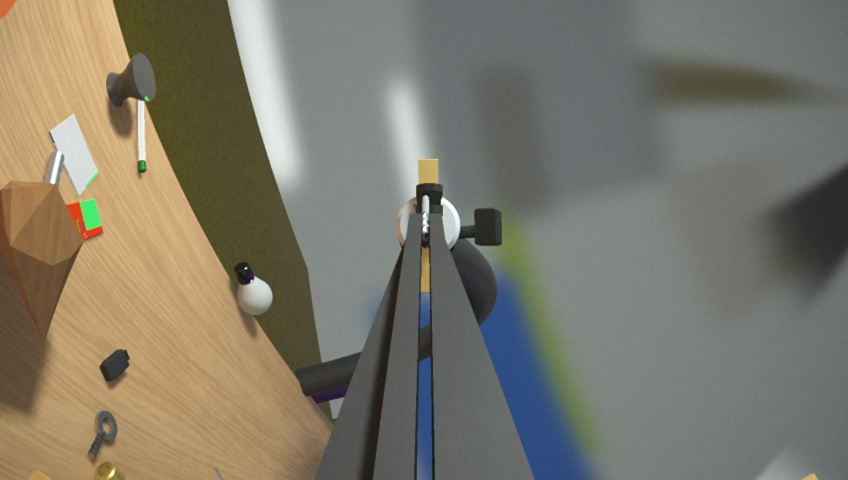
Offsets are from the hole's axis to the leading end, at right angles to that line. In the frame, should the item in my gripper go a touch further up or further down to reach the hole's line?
up
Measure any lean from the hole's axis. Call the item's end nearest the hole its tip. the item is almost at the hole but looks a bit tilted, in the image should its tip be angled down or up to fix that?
its tip should be angled down.
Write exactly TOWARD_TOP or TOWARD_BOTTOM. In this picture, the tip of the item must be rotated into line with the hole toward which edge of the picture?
TOWARD_BOTTOM
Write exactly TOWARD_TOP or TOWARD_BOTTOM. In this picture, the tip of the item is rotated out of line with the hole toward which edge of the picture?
TOWARD_TOP
